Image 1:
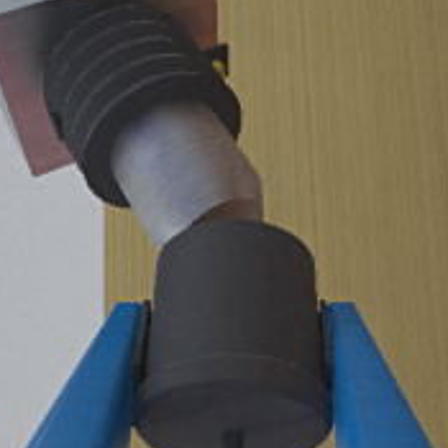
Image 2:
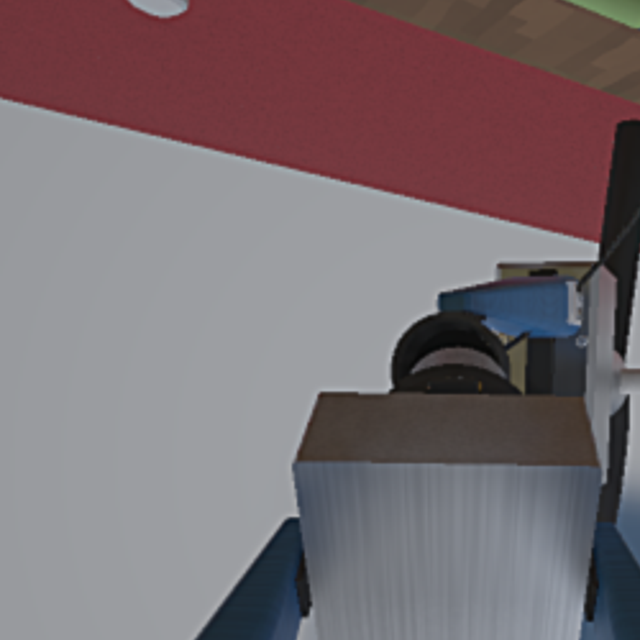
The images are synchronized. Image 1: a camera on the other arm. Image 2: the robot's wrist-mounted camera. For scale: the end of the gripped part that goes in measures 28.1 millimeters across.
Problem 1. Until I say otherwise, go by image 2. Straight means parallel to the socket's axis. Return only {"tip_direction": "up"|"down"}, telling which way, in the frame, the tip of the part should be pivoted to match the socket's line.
{"tip_direction": "down"}

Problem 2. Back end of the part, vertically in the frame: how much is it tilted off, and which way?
29°, down

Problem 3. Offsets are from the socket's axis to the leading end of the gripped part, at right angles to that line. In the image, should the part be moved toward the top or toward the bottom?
Top

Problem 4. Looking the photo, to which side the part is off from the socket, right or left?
Right

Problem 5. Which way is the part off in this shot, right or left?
It's off to the right.

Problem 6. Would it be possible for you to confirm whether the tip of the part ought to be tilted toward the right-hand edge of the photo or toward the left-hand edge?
It ought to be tilted toward the right-hand edge.
